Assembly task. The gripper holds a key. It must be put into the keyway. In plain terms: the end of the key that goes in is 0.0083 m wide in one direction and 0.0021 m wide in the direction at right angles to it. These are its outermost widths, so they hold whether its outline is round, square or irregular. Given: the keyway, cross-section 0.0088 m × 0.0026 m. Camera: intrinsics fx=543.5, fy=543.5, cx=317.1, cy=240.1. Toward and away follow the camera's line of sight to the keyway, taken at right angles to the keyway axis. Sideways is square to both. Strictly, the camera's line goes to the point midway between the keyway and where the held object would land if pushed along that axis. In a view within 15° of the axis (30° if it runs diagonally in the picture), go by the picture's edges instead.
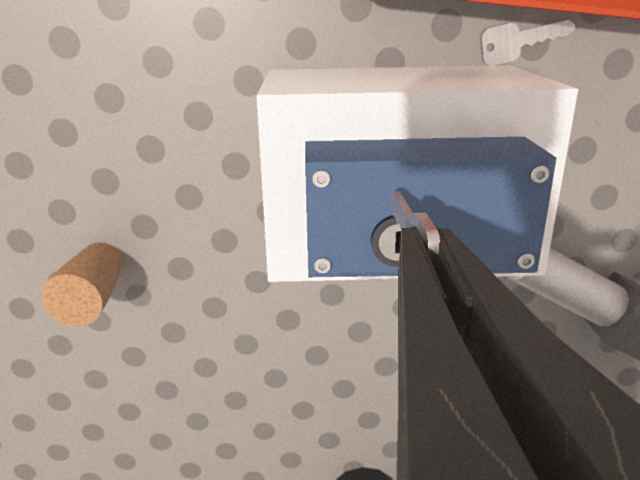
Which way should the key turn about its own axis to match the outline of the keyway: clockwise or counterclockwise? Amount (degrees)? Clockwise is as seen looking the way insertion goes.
2° counterclockwise
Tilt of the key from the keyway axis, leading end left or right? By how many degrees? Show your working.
Leading end at (393, 199)
20 mm back along its center line: (408, 225)
If it were straight, that would be at (403, 222)
The difference has a component of 3.7 px right
At about 3.39 px/mm, that's 3.7 / 3.39 = 1.1 mm
Its tail end leans asin(1.1 / 20) = 3° that way, so its leading end points left
Answer: 3° left
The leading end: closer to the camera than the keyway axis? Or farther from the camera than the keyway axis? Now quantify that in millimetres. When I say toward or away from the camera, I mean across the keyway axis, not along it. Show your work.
Leading end at (393, 199), keyway at (398, 242)
Gap along the axis ≈ 6.2 mm
Pushed straight in, it lands at (390, 193)
Its miss has a component of 48.5 px closer to the camera
Scale that way ≈ 2.62 px/mm
Offset = 48.5 / 2.62 = 18.5 mm
Answer: 18.5 mm closer
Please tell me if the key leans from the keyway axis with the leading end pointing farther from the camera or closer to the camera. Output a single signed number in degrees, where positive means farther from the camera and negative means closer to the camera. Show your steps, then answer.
If it were straight, the key would be seen about 22° from end-on
It's seen about 27° from end-on
Its tail end leans 27 - 22 = 5° farther from the camera, so its leading end points closer to the camera
Answer: -5
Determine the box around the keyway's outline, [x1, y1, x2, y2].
[394, 231, 403, 253]
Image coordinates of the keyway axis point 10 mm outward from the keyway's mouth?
(403, 254)
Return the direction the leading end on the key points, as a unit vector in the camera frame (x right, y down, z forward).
[-0.10, -0.46, 0.88]
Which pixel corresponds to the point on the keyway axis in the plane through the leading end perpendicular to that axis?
(401, 249)
